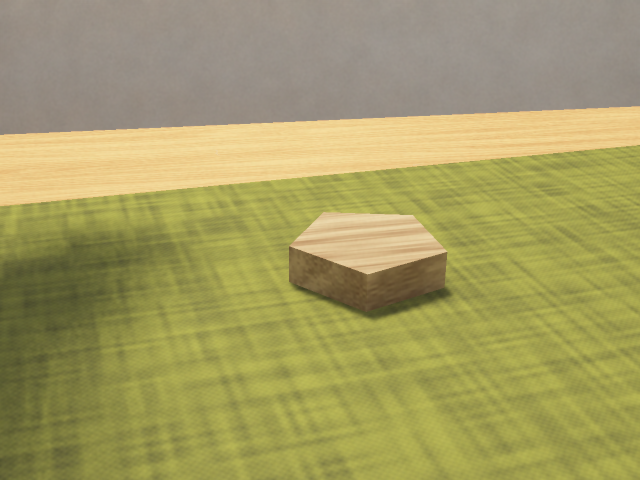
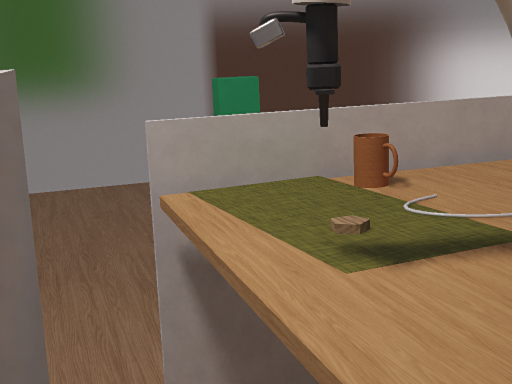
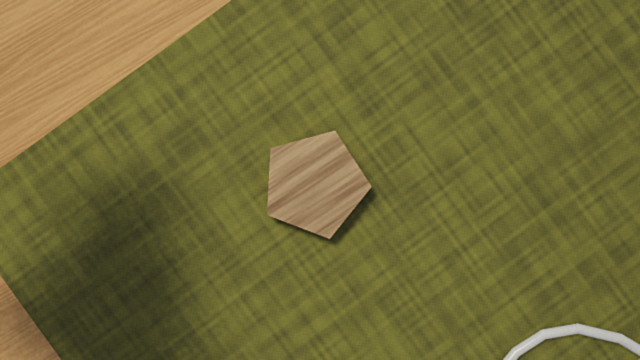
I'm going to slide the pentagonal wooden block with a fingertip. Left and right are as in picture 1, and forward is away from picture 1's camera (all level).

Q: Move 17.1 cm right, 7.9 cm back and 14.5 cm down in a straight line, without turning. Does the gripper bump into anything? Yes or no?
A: No
